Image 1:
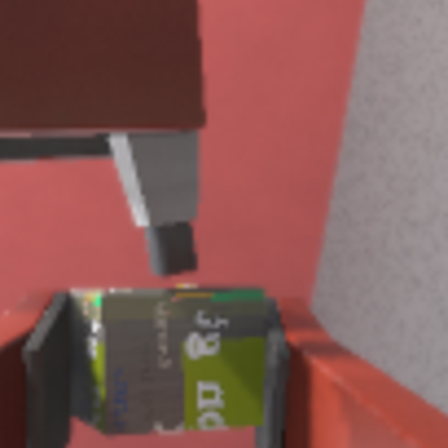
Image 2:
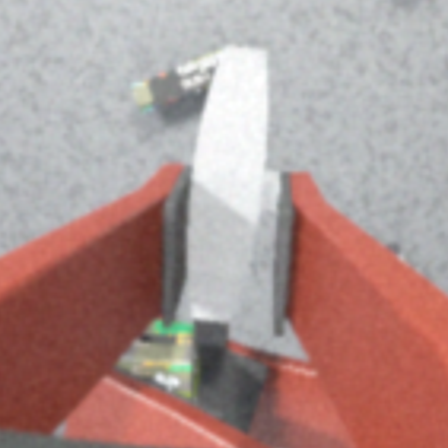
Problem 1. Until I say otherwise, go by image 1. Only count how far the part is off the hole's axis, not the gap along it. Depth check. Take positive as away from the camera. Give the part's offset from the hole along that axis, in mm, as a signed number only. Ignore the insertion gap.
-11.9
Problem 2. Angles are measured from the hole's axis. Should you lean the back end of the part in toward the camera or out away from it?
away
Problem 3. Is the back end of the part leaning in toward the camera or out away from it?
toward
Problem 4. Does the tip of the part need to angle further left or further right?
Further left
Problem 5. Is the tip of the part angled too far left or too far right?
Too far right
